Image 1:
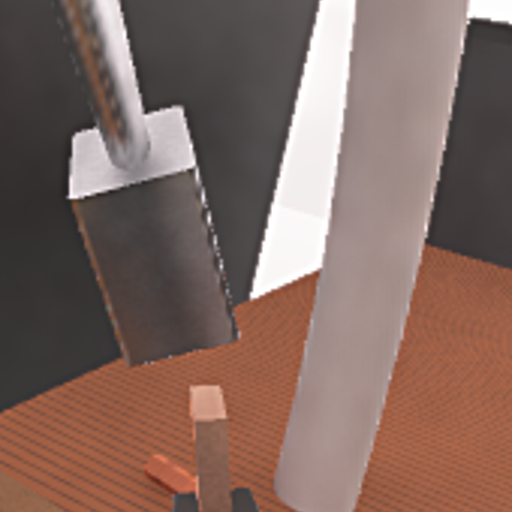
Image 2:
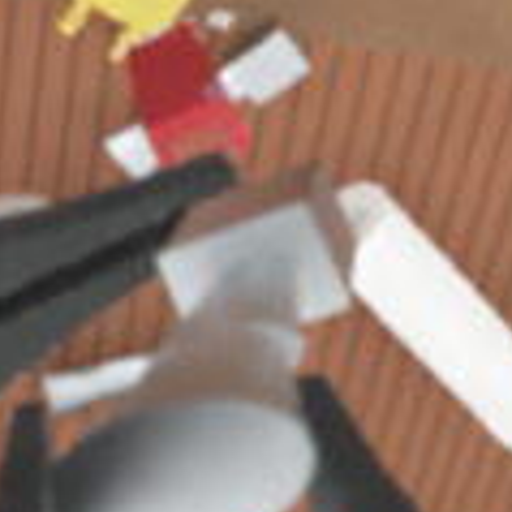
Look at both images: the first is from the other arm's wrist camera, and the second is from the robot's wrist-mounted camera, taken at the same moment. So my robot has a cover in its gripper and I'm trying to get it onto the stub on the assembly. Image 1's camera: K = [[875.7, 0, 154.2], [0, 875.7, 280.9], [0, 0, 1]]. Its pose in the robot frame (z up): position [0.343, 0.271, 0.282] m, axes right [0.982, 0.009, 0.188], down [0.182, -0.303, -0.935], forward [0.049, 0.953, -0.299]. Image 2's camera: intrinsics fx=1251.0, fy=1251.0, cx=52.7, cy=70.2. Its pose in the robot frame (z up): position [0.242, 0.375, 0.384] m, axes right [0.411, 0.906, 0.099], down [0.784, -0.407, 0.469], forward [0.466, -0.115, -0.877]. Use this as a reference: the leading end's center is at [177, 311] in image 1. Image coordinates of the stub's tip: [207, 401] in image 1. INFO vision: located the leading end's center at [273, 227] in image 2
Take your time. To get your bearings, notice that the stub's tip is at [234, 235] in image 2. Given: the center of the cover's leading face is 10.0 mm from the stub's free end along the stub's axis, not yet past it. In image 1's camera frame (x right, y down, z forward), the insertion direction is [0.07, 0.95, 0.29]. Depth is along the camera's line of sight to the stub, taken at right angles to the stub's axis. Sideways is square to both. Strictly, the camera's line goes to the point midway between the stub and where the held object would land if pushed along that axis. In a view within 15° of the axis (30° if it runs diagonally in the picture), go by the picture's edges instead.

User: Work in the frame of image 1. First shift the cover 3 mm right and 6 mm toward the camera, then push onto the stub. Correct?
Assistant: No. Tilt the cover's rear end 10 degrees right and 14 degrees away from the camera, pivoting on its leading end. Then make that move, and push it straight on.
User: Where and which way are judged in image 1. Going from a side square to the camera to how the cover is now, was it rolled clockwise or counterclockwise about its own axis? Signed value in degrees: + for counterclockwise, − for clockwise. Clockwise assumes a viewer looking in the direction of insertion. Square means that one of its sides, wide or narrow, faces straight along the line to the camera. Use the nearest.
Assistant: -4
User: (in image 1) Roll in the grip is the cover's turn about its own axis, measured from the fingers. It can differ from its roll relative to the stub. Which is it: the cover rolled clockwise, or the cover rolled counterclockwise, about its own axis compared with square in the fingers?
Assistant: counterclockwise
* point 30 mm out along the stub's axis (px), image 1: [193, 157]
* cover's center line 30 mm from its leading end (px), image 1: [110, 85]
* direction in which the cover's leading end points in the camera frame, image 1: [0.25, 0.83, 0.49]
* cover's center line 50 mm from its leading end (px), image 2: [214, 372]
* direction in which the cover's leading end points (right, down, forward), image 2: [0.28, -0.17, 0.94]
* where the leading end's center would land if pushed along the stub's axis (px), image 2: [261, 201]
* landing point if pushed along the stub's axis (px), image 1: [181, 384]
